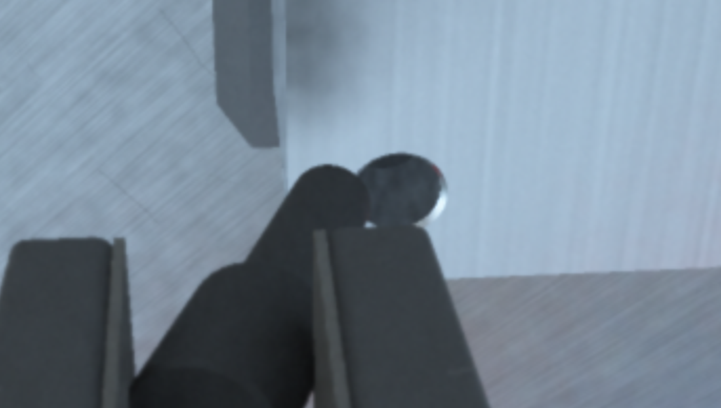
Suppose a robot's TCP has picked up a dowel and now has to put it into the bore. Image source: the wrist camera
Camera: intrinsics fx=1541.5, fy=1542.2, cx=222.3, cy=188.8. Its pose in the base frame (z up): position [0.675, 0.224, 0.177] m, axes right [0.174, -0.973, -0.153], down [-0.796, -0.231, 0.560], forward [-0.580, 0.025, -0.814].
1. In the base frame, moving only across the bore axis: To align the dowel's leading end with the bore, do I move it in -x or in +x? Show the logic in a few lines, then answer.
Move right ≈ 6.6 mm, along [0.36, -0.92, -0.17]
Move away from the camera ≈ 8.8 mm, along [-0.93, -0.36, -0.03]
x: 6.6 × 0.36 + 8.8 × -0.93 = -5.8 mm
Final answer: -x
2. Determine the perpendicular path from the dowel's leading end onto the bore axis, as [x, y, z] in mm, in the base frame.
[-5.9, -9.2, -1.4]
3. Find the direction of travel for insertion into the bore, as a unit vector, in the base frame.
[-0.04, 0.17, -0.98]
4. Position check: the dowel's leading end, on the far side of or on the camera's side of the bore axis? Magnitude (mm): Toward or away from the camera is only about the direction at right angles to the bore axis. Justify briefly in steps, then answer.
Tip at [332, 200], bore at [397, 195]
Gap along the axis ≈ 11.5 mm
Pushed straight in, it lands at [323, 137]
Its miss has a component of 69.7 px towards the camera
Scale that way ≈ 7.88 px/mm
Offset = 69.7 / 7.88 = 8.8 mm
Final answer: 8.8 mm to the camera's side
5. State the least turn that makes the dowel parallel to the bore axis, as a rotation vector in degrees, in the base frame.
[19, -9, -2]
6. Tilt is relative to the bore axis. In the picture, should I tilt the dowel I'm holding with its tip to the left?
Yes
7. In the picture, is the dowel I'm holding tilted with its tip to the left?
No
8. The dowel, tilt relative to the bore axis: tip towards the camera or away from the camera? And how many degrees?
16° away
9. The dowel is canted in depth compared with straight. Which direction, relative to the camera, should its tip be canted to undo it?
Toward the camera
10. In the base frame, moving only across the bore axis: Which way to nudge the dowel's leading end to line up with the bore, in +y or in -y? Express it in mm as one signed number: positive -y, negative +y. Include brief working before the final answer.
Move right ≈ 6.6 mm, along [0.36, -0.92, -0.17]
Move away from the camera ≈ 8.8 mm, along [-0.93, -0.36, -0.03]
y: 6.6 × -0.92 + 8.8 × -0.36 = -9.2 mm
Final answer: 9.2
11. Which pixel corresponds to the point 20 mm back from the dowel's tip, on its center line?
[284, 284]
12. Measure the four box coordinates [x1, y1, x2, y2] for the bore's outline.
[352, 157, 441, 231]
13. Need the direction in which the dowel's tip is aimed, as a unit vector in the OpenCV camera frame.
[0.27, -0.36, 0.89]
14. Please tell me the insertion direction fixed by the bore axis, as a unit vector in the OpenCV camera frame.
[-0.02, -0.56, 0.83]
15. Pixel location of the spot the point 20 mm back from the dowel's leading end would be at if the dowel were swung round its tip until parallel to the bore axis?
[351, 330]
